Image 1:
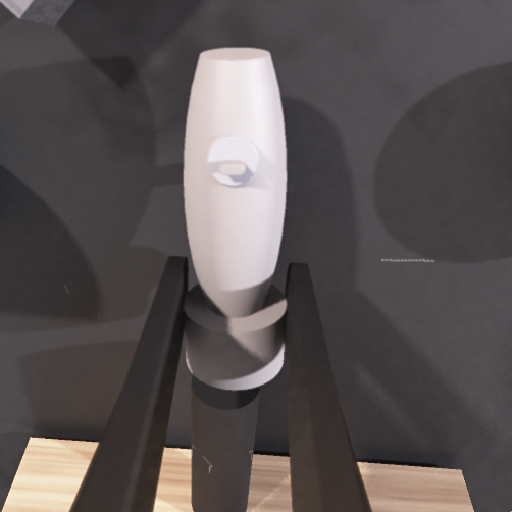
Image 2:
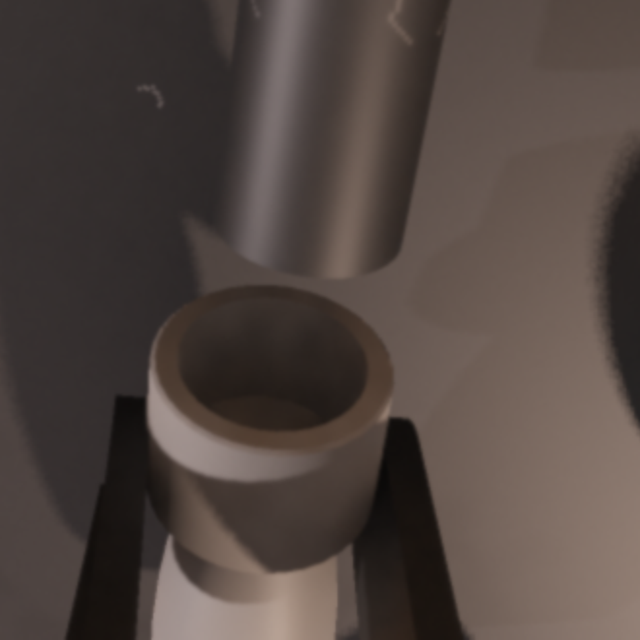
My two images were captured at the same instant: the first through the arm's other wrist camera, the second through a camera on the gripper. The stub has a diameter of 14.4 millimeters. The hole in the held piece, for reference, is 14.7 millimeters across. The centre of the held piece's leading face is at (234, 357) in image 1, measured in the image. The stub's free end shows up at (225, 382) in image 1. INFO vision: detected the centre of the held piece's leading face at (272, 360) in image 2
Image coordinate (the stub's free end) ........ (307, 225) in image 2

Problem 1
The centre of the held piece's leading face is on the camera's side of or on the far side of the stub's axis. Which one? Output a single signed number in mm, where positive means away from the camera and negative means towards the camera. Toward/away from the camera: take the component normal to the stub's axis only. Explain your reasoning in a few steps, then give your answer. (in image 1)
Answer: Image 1: leading end at (234, 357), stub at (225, 382)
Image 2: leading end at (272, 360), stub at (307, 225)
Let g be the gap along the axis, d the offset away from image 1's camera, and s the offset to the right in image 1
s ≈ 1.4 mm
In image 1 it looks 4.8 mm out along the axis: 0.67 g + 0.74 d - 0.01 s = 4.8
In image 2 it looks 10.6 mm out along the axis: 0.87 g - 0.49 d + 0.07 s = 10.6
Solving: g = 10.4 mm, d = -2.9 mm
Answer: -2.9

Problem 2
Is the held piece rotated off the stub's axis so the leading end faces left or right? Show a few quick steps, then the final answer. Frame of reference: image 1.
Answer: Leading end at (234, 357)
50 mm back along its center line: (234, 94)
If it were straight, that would be at (250, 106)
The difference has a component of 16.9 px left
At about 6.94 px/mm, that's 16.9 / 6.94 = 2.4 mm
Its back end leans asin(2.4 / 50) = 3° that way, so its leading end points right
Answer: right

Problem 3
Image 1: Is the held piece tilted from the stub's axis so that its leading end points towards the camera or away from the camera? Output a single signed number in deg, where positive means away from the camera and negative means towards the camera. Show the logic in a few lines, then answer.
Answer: Leading end at (234, 357)
50 mm back along its center line: (234, 94)
If it were straight, that would be at (250, 106)
The difference has a component of 14.2 px away from the camera
At about 2.56 px/mm, that's 14.2 / 2.56 = 5.5 mm
Its back end leans asin(5.5 / 50) = 6° that way, so its leading end points towards the camera
Answer: -6
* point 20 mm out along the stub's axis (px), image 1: (229, 310)
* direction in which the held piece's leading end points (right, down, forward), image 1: [0.02, 0.85, 0.52]
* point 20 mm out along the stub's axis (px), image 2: (273, 435)
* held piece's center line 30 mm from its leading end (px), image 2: (245, 610)
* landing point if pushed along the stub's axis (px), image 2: (290, 244)
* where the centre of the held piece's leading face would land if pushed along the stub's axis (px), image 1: (232, 393)
